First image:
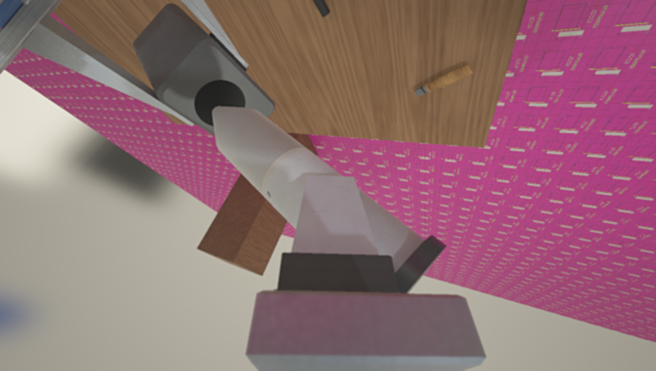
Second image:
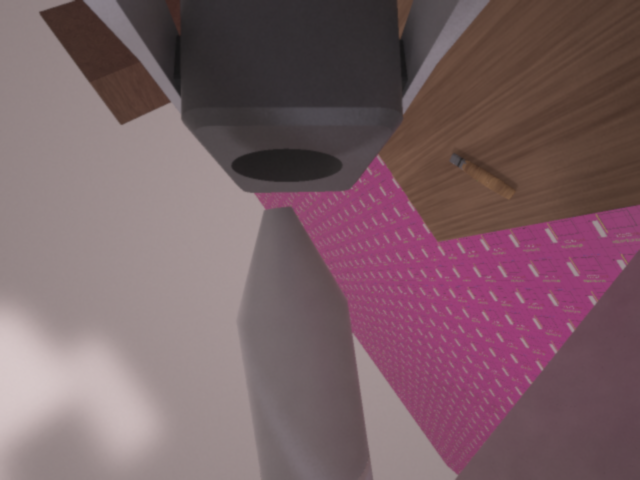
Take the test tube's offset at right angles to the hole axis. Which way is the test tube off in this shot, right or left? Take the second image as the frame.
It's off to the left.

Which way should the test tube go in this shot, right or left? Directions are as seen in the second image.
It should go right.

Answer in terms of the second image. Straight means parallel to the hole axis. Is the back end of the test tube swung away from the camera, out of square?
Yes

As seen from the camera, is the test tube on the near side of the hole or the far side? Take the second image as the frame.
near

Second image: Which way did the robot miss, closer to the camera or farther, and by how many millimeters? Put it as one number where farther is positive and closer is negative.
-5 mm

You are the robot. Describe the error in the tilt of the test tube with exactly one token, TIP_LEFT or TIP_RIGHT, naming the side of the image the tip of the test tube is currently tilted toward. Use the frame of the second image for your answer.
TIP_LEFT

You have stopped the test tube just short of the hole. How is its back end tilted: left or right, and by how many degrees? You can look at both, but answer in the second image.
Right, 7°

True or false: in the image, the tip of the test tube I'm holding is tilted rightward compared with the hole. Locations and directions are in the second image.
False
